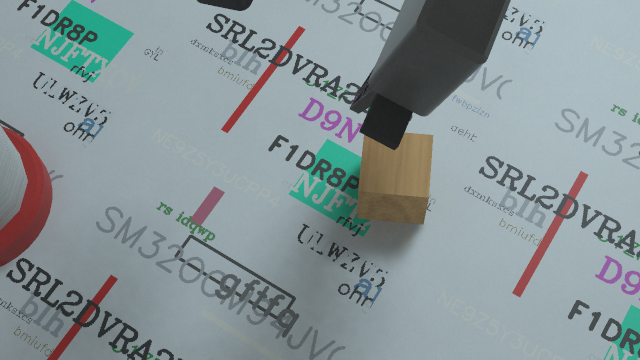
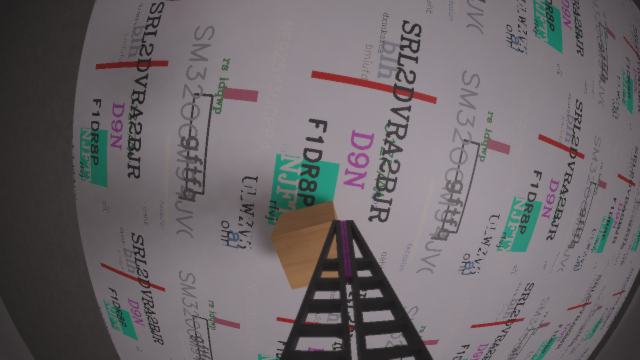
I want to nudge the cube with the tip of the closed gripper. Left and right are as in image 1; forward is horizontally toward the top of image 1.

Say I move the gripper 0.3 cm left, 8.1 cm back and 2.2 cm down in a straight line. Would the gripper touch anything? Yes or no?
No
